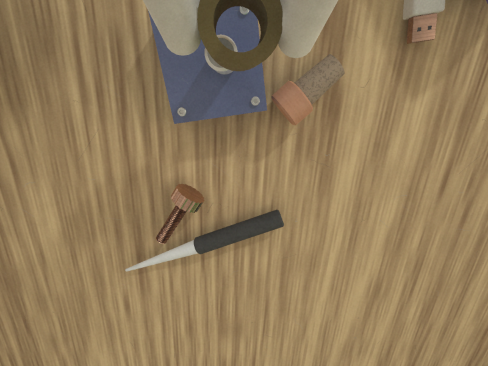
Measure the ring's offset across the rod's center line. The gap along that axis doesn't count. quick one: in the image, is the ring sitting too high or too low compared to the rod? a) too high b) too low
a
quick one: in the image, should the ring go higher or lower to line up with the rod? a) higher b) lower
b
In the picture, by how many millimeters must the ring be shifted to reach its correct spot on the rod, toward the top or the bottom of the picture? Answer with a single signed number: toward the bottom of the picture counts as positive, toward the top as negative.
+5.7 mm
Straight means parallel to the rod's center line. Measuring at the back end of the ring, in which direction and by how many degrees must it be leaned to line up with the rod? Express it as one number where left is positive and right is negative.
+2°
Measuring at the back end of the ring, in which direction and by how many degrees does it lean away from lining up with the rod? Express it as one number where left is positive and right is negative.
-2°
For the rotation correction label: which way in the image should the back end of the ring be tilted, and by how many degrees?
Left, 2°
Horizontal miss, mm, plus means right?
6.9 mm
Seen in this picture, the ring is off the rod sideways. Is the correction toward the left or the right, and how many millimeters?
Toward the left, 6.9 mm
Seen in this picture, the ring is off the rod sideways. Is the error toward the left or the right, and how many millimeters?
Toward the right, 6.9 mm
